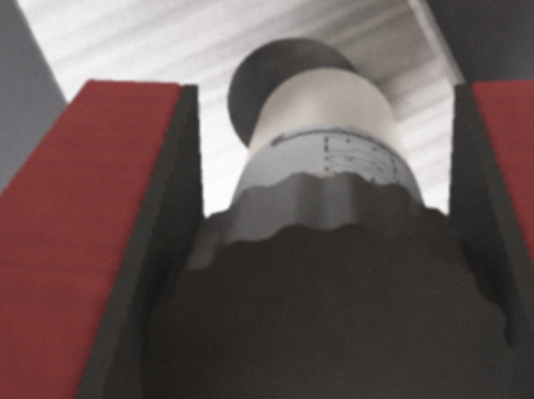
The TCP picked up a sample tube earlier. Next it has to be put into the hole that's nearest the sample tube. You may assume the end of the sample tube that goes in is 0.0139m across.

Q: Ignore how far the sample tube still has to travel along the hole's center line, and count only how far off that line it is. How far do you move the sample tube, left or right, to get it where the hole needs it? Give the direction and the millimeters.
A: 3.7 mm left
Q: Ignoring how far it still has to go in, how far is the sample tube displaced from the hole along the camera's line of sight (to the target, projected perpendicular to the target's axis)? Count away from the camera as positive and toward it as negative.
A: +1.4 mm
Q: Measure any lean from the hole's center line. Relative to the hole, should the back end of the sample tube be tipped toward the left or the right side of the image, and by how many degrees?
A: Toward the left side, 2 degrees
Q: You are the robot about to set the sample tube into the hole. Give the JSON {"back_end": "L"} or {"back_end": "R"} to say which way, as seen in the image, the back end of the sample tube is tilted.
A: {"back_end": "R"}
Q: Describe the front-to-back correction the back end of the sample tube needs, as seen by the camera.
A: Leaning away from the camera
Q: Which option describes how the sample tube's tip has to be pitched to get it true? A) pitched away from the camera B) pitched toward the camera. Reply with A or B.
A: B
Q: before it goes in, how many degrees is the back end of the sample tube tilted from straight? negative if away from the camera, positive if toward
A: +5°
